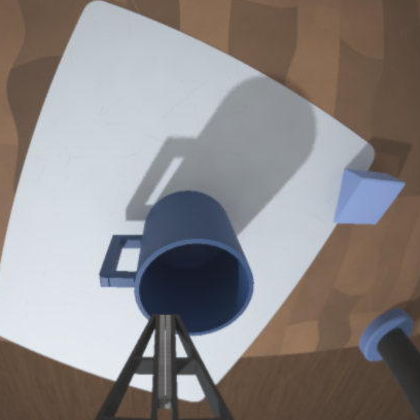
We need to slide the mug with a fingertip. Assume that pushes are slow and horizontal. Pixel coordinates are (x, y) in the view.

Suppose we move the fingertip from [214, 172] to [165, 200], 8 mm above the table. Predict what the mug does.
It slides, and turns counterclockwise by about 20° (seen from above).

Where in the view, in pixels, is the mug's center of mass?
[182, 253]
